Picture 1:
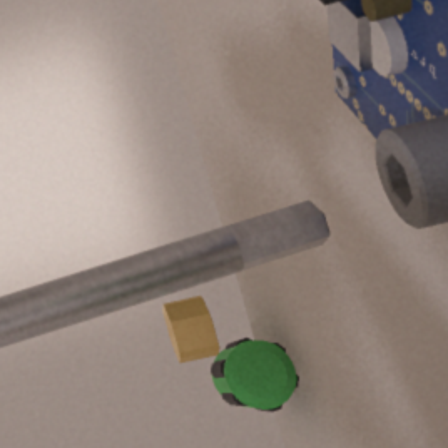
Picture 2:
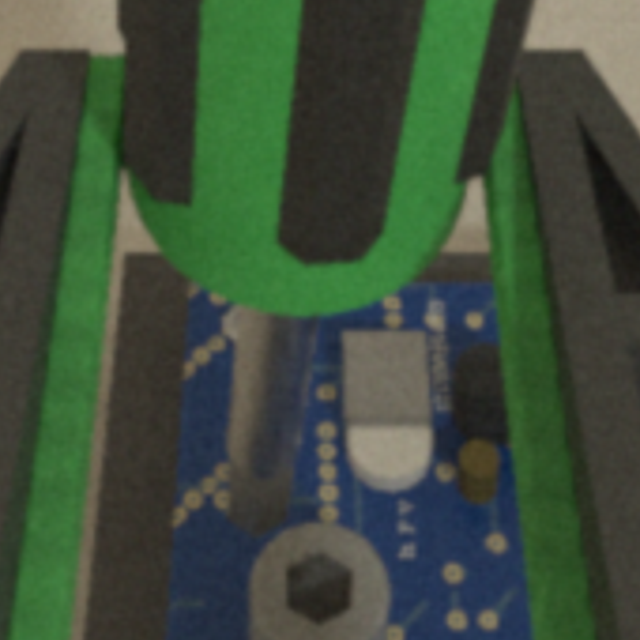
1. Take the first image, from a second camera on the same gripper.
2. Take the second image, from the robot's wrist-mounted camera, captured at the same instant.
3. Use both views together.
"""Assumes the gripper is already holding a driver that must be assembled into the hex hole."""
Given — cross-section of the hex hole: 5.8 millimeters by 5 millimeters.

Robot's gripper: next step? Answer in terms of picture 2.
Swing the driver's back end 4 degrees to the left and 10 degrees away from the viewer, pivoting on its tip. Shift the driver 4.7 mm to the right and 1.8 mm toward the viewer. Then push it straight in.
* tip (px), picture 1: [318, 221]
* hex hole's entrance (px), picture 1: [397, 179]
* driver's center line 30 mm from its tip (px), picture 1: [55, 304]
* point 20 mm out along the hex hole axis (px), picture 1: [201, 226]
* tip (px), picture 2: [256, 503]
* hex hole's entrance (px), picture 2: [319, 586]
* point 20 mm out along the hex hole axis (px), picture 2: [321, 418]
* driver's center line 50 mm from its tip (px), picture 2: [301, 119]
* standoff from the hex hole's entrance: 7.6 mm
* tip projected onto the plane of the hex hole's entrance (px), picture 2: [257, 564]
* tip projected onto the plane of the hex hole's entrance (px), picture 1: [390, 204]
